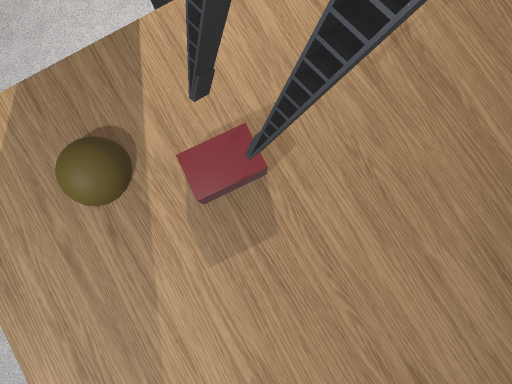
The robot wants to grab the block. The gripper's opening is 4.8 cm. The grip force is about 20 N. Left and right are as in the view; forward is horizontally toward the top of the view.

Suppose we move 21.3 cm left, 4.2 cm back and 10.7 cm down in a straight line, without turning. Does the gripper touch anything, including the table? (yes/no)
no
